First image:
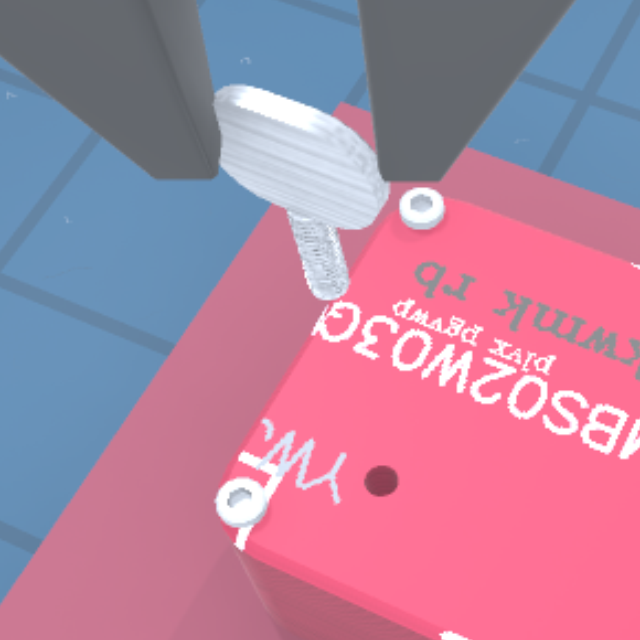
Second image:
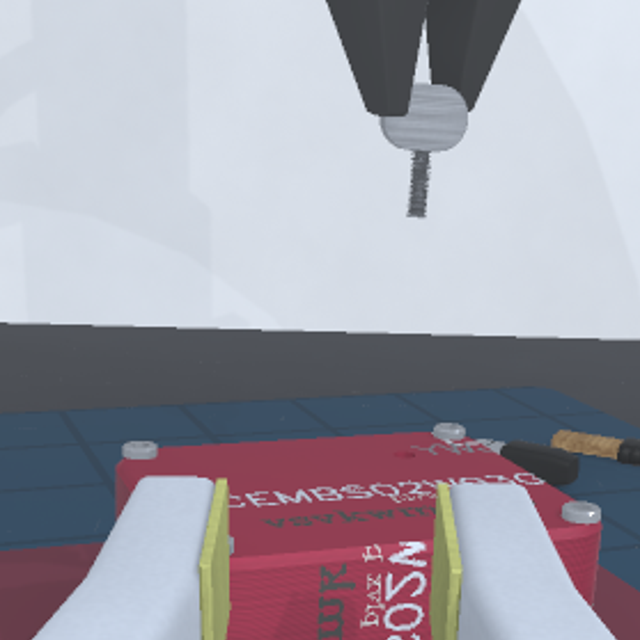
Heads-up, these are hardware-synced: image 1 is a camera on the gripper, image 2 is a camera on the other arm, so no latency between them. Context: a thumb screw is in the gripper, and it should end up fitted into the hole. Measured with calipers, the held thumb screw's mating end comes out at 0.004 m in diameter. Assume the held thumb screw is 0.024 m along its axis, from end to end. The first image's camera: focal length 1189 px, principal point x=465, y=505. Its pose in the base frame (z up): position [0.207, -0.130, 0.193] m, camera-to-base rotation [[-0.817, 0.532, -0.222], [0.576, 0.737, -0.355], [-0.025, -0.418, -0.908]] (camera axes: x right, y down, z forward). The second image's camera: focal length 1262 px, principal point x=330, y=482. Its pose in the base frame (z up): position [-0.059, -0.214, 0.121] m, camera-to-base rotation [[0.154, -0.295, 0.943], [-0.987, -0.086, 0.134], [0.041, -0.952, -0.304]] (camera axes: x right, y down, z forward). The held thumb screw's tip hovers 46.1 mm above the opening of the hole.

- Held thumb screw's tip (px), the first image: x=329, y=284
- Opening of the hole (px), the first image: x=381, y=480
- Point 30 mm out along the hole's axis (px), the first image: x=356, y=361
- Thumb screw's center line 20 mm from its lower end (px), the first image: x=290, y=140
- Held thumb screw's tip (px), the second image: x=416, y=216
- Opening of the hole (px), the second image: x=404, y=454
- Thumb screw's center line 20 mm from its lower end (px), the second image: x=425, y=105
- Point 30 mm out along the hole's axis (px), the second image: x=413, y=303
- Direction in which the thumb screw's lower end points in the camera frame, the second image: [-0.06, 0.96, 0.28]
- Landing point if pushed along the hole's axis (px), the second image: x=402, y=452
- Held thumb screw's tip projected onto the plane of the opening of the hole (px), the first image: x=374, y=489

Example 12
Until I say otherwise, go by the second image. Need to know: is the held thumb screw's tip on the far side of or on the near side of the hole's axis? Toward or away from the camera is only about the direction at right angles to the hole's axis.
Far side

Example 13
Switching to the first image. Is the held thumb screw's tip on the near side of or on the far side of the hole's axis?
Near side

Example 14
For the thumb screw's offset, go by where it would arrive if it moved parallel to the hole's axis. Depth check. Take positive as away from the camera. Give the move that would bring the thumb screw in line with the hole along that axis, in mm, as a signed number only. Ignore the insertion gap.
+1.0
